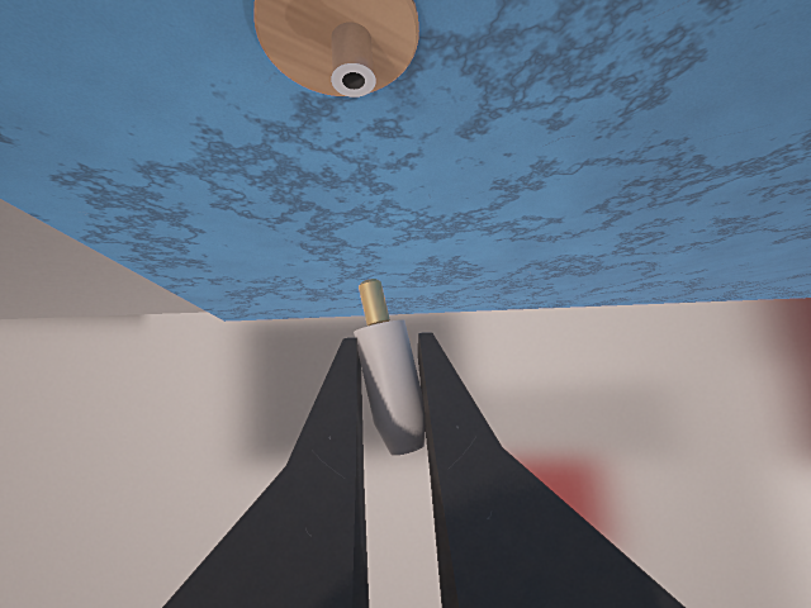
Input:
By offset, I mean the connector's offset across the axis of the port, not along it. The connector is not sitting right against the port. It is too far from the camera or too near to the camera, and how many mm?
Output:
Too far from the camera, by 2.6 mm.
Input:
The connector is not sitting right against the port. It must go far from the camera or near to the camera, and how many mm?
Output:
Near to the camera, by 2.6 mm.
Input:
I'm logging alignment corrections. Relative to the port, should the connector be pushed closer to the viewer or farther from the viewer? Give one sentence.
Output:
It should be pushed closer to the viewer.
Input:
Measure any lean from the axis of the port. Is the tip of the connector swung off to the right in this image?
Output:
No.
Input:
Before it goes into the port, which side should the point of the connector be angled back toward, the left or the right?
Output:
It should be angled back toward the right.
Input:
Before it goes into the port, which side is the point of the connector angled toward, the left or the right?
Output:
It's angled toward the left.
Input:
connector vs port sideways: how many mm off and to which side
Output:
1.0 mm, right
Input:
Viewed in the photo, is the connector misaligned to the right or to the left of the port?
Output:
Right
